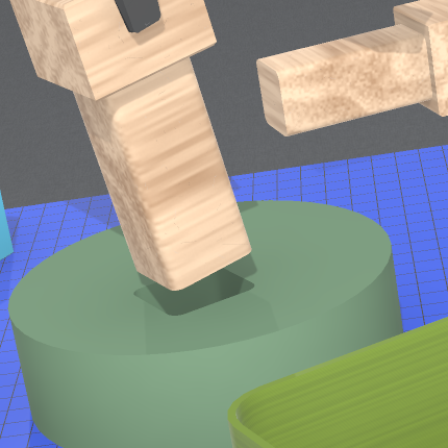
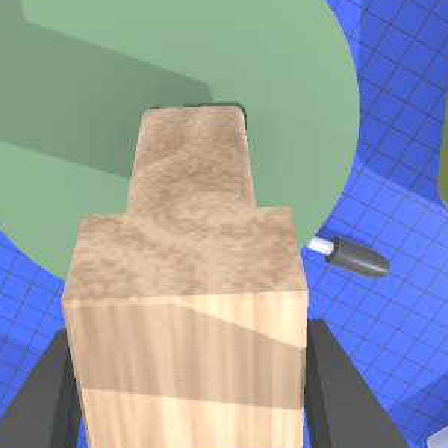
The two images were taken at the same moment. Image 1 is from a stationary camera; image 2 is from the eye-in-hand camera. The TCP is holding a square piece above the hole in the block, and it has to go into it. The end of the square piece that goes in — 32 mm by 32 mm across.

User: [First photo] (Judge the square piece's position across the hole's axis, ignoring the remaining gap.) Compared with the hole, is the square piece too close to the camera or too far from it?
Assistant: Too far
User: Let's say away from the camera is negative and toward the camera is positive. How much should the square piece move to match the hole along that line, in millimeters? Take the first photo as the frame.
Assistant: +2 mm
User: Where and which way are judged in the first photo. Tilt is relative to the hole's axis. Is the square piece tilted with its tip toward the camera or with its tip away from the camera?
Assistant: It's tilted 3° with its tip away from the camera.
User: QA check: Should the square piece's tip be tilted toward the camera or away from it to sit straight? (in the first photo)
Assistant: The tip should be tilted 3° toward the camera.
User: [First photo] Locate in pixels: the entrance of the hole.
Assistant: (193, 289)
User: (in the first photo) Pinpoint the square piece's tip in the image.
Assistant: (193, 259)
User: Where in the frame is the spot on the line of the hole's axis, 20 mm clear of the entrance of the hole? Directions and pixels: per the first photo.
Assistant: (183, 234)
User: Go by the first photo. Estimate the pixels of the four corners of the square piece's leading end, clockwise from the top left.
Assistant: (132, 268), (210, 228), (256, 250), (175, 292)
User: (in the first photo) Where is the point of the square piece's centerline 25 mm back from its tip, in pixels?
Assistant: (171, 194)
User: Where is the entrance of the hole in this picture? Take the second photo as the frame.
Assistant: (198, 151)
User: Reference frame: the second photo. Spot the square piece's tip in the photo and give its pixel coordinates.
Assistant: (194, 154)
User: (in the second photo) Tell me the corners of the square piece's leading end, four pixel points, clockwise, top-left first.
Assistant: (140, 109), (243, 105), (245, 195), (149, 199)
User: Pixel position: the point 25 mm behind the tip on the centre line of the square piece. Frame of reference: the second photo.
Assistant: (194, 191)
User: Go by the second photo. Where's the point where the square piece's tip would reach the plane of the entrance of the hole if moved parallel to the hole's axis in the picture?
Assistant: (195, 145)
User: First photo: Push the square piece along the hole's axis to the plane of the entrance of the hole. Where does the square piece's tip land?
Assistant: (198, 286)
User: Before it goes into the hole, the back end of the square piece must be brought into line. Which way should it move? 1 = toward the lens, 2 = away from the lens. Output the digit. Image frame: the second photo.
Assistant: 1
